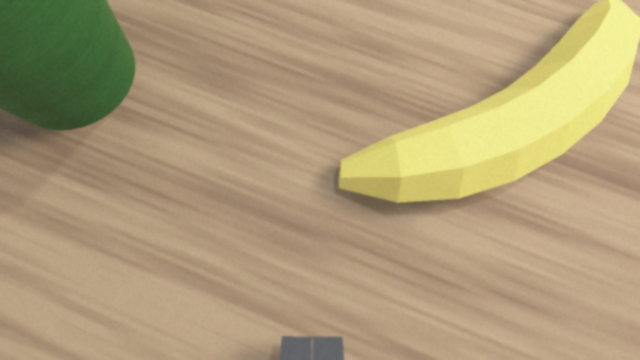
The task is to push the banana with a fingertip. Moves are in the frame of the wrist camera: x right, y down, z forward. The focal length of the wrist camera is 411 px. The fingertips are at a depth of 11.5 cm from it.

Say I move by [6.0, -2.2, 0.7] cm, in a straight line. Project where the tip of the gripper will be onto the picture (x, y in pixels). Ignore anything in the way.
[512, 263]

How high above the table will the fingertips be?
1.1 cm

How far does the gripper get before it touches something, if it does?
All the way

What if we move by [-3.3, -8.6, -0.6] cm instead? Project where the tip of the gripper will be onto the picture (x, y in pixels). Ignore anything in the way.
[188, 33]

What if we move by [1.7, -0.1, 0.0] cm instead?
[374, 344]
